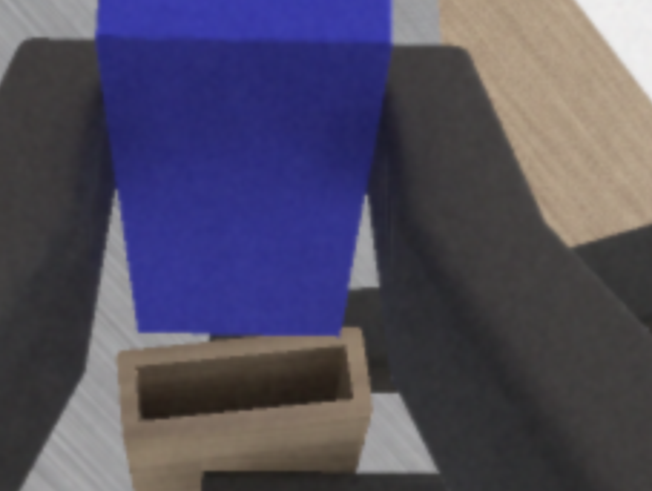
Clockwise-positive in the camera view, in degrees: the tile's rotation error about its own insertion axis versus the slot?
7.1°
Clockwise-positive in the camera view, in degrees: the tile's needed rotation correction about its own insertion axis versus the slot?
-7.1°
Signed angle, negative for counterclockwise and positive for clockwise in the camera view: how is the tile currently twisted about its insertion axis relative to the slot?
7.1°
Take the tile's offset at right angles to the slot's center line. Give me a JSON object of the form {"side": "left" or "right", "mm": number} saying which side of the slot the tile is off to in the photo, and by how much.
{"side": "left", "mm": 0.7}
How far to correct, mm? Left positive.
-0.7 mm
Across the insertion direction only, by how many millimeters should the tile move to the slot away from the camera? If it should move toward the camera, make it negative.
-5.1 mm
